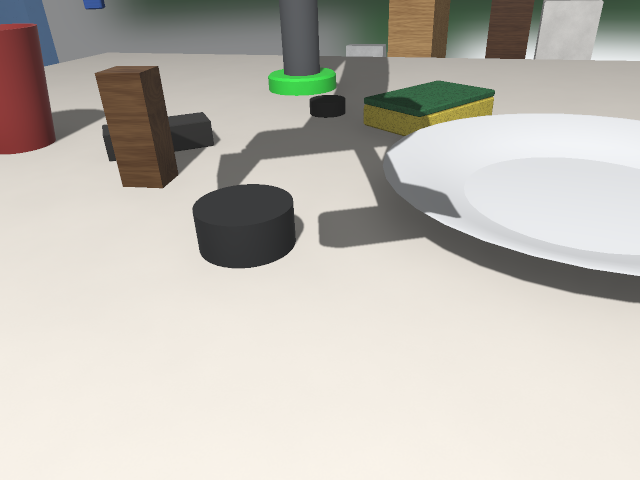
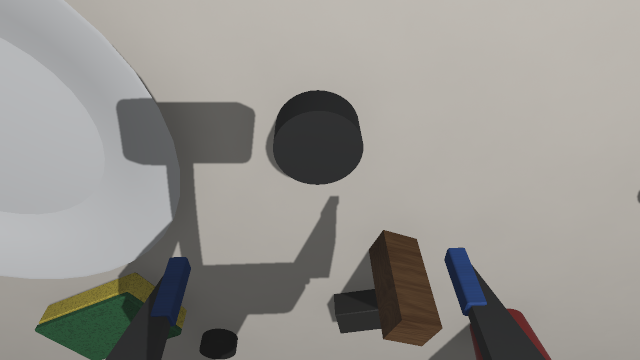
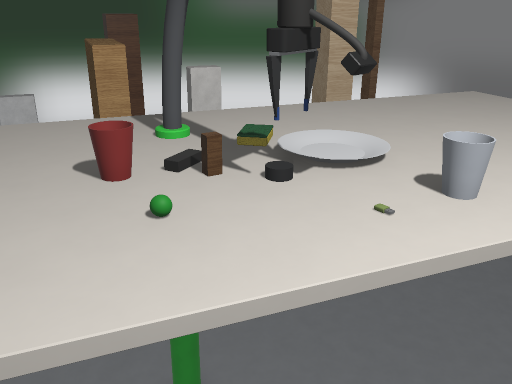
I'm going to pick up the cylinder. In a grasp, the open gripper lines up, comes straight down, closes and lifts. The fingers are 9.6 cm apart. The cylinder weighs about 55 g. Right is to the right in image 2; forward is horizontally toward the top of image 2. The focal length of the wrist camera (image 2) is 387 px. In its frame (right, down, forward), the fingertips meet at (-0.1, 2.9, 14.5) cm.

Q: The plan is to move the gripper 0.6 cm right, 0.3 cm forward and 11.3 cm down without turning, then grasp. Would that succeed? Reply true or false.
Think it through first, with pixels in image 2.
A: Open fingertips: (241, 104) and (403, 100)
Their height above the table: 1.3 cm
Way in: clear.
The fingers overlap it by 1.2 cm from their tips.
They only catch its edge, so the first finger pushes it aside.
Answer: false

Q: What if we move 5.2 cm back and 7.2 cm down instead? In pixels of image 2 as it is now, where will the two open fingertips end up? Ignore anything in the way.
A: (235, 220) and (394, 215)

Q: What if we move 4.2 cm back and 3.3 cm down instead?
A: (222, 261) and (410, 254)

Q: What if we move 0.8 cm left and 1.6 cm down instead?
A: (178, 231) and (414, 223)

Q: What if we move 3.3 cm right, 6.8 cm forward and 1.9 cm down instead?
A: (265, 66) and (582, 57)
